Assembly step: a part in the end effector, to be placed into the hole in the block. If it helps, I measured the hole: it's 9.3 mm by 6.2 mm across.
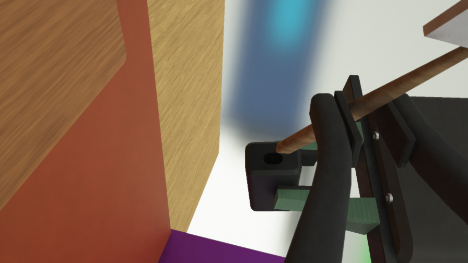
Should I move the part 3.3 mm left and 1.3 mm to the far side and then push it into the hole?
No. Tilt the part's rear end 26° left and 10° to the far side, pivoting on its leading end. Twist it 2° clockwise, as seen from its rear end. Then make that move, and push it straight in.
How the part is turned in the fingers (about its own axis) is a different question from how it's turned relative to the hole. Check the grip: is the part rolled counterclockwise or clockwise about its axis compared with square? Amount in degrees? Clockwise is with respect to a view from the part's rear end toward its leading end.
0°
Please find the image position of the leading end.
(280, 150)
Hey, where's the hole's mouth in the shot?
(273, 158)
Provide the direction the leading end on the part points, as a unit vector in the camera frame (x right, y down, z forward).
[-0.35, 0.30, 0.89]
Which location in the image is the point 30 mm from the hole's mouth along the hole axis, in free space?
(273, 125)
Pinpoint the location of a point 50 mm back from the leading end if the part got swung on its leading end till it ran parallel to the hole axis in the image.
(284, 79)
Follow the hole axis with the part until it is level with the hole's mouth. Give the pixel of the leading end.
(279, 161)
